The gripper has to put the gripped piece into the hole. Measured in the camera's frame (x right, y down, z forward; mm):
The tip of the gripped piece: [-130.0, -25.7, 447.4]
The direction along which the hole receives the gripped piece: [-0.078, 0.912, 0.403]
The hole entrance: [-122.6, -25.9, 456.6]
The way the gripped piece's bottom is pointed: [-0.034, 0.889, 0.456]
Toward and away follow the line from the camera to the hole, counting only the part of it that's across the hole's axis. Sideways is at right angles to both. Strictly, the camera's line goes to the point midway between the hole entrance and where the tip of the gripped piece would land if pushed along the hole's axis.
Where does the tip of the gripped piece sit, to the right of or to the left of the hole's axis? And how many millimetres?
left, 9.5 mm
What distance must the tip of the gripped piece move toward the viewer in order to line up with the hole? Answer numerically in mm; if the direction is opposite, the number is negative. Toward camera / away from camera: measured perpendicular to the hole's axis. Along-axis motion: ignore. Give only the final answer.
-6.2
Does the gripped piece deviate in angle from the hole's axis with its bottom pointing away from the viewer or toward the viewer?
away
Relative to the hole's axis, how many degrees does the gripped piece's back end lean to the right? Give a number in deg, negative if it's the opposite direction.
-3.3
